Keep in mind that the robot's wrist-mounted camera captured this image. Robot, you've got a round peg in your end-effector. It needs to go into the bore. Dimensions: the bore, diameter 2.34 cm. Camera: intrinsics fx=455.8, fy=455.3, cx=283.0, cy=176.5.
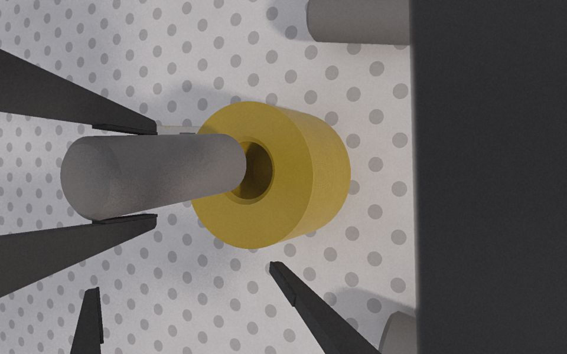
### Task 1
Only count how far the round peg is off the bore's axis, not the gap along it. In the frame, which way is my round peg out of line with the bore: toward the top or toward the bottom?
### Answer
top
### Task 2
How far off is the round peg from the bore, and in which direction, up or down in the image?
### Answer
3.1 mm up
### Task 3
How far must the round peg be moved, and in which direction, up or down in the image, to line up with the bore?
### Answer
3.1 mm down
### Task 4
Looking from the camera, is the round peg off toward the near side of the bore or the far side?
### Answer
Far side
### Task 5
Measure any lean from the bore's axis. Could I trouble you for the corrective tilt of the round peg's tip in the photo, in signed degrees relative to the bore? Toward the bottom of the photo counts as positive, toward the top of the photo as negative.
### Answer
+4°
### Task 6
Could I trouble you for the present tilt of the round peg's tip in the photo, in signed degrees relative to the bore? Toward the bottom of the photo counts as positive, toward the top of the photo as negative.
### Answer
-4°
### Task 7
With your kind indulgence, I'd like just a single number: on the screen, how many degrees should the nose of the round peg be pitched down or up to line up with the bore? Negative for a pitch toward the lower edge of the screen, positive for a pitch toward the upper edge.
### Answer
-4°
